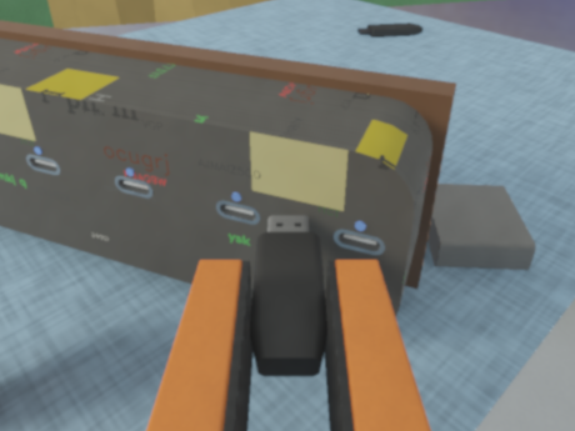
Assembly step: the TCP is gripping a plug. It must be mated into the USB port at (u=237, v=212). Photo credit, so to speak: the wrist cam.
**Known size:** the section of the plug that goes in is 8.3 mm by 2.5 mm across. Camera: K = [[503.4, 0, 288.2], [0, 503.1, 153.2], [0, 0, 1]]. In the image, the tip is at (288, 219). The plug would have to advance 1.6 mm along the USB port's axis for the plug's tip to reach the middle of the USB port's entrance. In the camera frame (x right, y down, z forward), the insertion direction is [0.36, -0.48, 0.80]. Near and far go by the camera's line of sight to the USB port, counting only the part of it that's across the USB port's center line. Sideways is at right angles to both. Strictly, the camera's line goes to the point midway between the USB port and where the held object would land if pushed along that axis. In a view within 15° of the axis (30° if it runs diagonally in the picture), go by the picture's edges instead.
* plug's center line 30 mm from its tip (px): (288, 344)
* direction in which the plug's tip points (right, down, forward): [0.00, -0.52, 0.85]
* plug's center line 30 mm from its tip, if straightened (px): (219, 331)
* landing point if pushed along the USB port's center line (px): (291, 214)
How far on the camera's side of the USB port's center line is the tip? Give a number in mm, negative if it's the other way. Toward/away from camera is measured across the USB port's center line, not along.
8
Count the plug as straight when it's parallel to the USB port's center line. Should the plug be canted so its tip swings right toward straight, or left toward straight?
Right
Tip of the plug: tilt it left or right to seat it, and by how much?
Right by 19°
